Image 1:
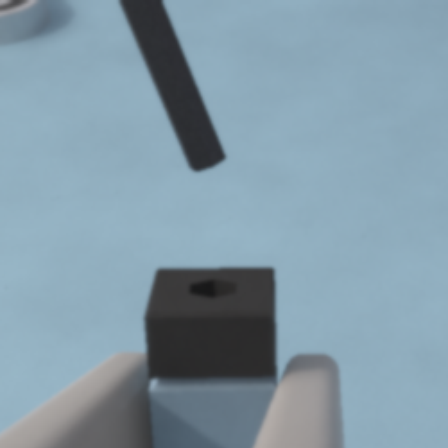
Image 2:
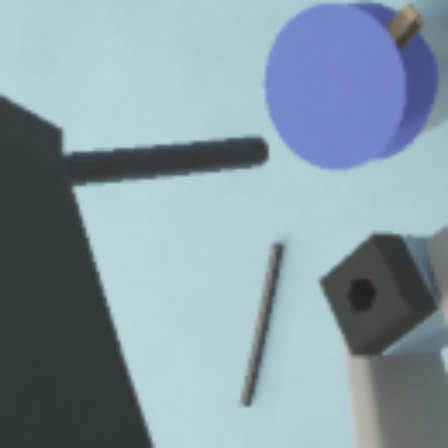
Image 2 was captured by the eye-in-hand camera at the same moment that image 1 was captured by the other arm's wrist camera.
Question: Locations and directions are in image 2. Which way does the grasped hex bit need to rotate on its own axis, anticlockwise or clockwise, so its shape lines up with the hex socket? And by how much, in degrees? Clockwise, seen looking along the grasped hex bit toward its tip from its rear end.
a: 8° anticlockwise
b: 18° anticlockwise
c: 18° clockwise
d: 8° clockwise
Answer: c

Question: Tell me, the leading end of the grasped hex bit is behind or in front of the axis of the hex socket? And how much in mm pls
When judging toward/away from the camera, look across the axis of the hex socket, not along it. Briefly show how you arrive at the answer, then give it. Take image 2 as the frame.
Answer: Image 2: tip at [262, 150], hex socket at [361, 294]
Image 1: tip at [208, 165], hex socket at [212, 288]
Let g be the gap along the axis, d the offset away from image 2's camera, and s the offset downward in image 2
s ≈ -19.4 mm
In image 2 it looks 16.1 mm out along the axis: 0.63 g + 0.77 d + 0.09 s = 16.1
In image 1 it looks 14.4 mm out along the axis: 0.94 g + 0.24 d - 0.25 s = 14.4
Solving: g = 5.4 mm, d = 18.8 mm
Final answer: behind, 18.8 mm

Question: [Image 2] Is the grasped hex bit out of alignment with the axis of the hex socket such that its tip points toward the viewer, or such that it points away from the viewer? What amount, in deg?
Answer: toward, 15°

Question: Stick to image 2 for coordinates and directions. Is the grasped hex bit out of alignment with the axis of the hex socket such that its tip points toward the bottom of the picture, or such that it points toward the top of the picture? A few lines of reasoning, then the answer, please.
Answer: Tip at [262, 150]
30 mm back along its center line: [75, 169]
If it were straight, that would be at [103, 120]
The difference has a component of 49.3 px toward the bottom of the picture
At about 7.26 px/mm, that's 49.3 / 7.26 = 6.8 mm
Its rear end leans asin(6.8 / 30) = 13° that way, so its tip points toward the top of the picture
Final answer: up

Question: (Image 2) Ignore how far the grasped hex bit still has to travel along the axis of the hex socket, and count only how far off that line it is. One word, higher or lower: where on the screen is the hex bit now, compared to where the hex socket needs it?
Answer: higher

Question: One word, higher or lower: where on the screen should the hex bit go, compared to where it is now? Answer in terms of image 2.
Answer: lower
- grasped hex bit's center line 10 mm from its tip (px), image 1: [174, 83]
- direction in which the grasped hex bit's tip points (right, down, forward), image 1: [0.33, 0.83, 0.46]
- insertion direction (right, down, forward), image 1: [-0.02, 0.89, 0.46]
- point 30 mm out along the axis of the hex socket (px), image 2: [203, 288]
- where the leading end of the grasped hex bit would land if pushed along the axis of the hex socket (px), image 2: [286, 155]
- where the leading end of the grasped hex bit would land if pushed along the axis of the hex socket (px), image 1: [210, 209]
